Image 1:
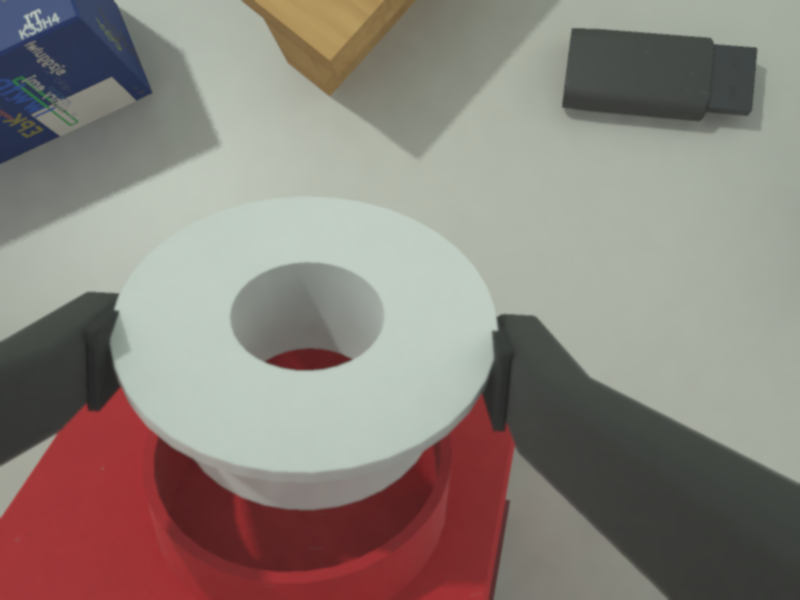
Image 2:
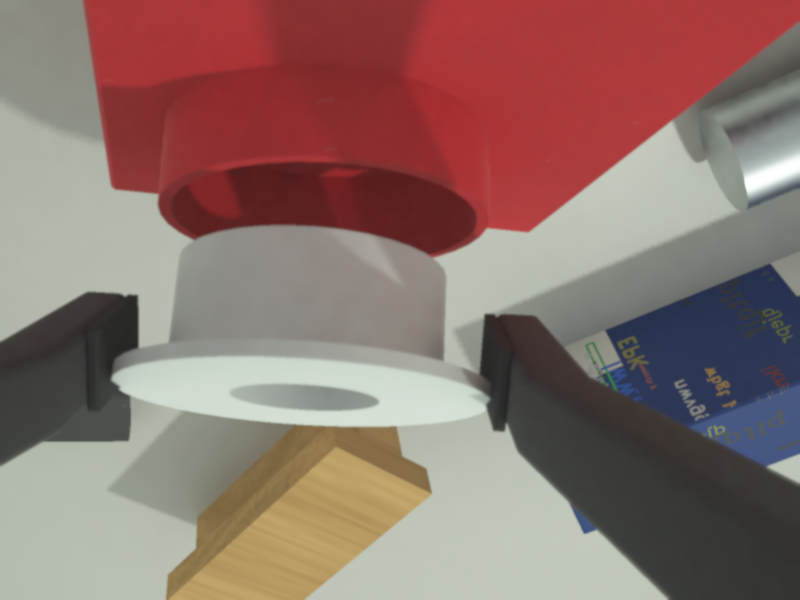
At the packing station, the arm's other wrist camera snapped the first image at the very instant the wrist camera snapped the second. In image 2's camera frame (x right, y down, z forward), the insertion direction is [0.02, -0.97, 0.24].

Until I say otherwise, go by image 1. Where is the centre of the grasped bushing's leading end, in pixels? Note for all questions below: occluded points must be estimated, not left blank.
[309, 399]
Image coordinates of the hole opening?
[299, 444]
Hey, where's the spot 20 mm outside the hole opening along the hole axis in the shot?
[292, 349]
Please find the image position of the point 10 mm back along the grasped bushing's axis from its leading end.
[308, 353]
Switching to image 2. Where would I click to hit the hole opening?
[325, 221]
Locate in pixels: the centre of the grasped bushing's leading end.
[314, 273]
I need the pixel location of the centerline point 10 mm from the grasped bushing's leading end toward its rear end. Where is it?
[309, 342]
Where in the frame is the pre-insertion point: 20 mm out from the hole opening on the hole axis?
[320, 362]
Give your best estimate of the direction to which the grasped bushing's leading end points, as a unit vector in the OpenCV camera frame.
[0.04, -0.96, 0.28]
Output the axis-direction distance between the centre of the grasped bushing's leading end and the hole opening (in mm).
6.8 mm
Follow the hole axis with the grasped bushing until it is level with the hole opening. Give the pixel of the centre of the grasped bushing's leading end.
[316, 228]
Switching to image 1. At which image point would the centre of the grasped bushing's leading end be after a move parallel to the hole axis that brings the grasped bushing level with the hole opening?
[311, 429]
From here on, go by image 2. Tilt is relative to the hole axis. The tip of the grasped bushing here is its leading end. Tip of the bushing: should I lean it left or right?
Left.
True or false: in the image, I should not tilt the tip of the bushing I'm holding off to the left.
False
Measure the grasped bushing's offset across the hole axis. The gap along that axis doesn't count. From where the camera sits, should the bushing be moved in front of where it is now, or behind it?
in front
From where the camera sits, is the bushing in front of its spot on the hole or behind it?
behind
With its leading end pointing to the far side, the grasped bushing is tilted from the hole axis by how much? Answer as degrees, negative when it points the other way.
2
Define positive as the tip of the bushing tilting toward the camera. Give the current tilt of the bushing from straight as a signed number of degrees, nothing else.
-2
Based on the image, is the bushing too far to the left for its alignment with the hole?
Yes
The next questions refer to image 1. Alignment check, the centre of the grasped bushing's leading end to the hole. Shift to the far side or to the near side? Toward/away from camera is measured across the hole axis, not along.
near side
